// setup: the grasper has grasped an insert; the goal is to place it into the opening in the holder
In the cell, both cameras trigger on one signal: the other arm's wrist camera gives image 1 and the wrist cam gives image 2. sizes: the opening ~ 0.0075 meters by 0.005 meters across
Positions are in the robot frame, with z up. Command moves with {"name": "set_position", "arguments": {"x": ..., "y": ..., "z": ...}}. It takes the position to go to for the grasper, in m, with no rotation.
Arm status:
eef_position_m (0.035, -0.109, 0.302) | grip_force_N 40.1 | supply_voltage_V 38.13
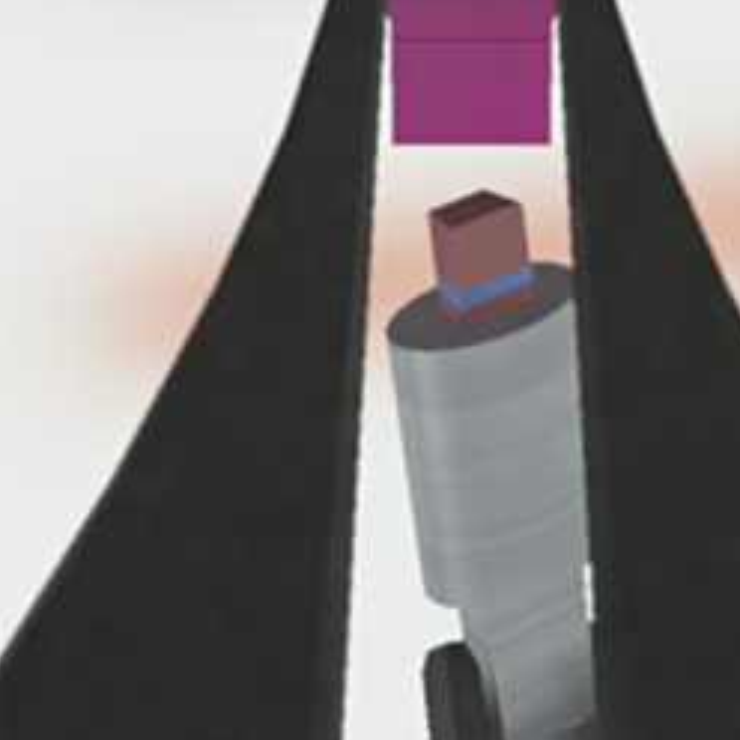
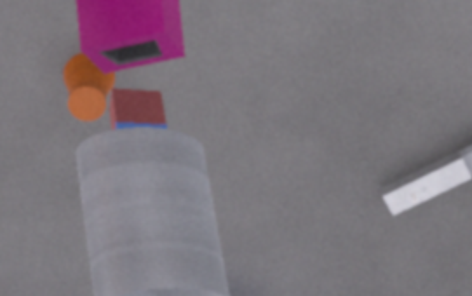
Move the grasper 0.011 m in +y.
{"name": "set_position", "arguments": {"x": 0.035, "y": -0.098, "z": 0.302}}

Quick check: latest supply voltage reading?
38.13 V
